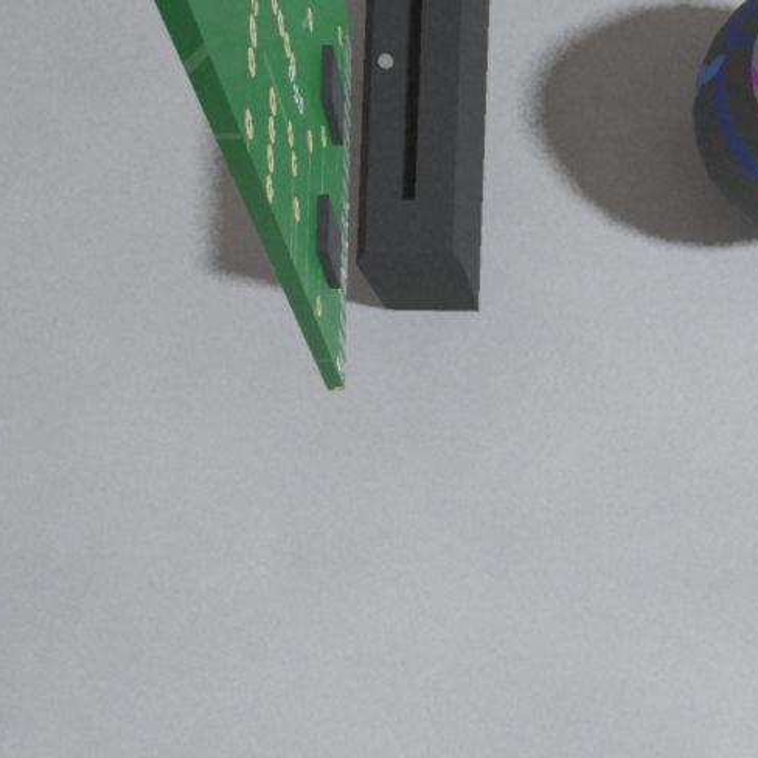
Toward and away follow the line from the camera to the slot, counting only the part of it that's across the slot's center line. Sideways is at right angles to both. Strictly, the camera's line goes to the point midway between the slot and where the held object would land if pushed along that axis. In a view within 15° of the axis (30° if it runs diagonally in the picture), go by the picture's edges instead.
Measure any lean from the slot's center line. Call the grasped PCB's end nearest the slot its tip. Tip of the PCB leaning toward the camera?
Yes

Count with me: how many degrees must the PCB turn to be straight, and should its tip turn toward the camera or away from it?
9 degrees, away from the camera.

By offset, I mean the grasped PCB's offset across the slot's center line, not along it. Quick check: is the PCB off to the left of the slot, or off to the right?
It's off to the left.

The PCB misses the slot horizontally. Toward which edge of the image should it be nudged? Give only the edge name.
right

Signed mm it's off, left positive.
14.1 mm

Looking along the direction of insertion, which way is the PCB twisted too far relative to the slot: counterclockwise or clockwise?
counterclockwise

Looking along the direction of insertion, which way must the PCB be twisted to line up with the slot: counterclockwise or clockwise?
clockwise

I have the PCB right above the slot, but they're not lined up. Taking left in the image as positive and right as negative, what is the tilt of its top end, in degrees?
-7°

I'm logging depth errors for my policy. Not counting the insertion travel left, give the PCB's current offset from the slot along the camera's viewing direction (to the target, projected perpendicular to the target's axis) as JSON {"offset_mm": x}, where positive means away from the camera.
{"offset_mm": -33.2}
